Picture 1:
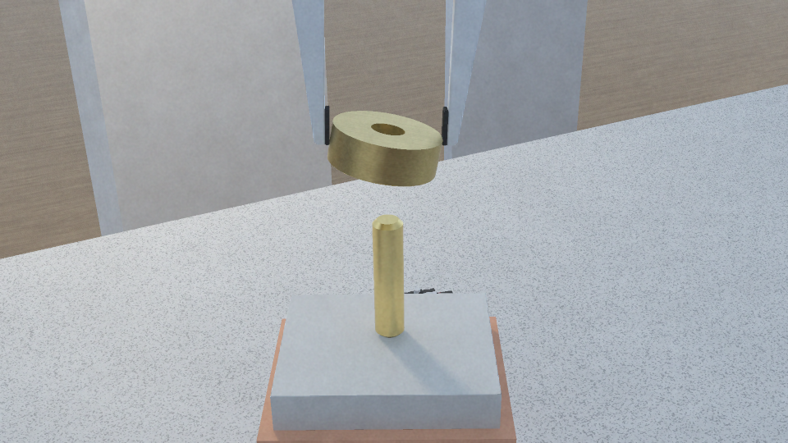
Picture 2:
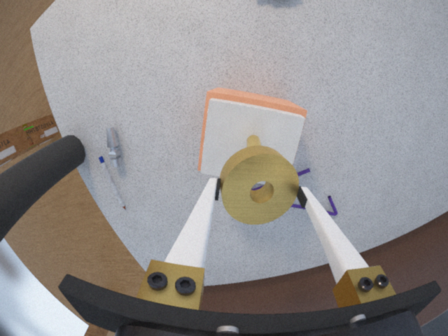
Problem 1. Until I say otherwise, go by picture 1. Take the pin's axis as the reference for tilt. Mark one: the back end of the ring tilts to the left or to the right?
right
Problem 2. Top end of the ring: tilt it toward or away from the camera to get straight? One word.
toward
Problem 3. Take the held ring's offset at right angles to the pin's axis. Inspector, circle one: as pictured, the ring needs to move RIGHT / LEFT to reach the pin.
Right
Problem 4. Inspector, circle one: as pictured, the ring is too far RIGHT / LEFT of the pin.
Left
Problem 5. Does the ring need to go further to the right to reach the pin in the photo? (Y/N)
Y
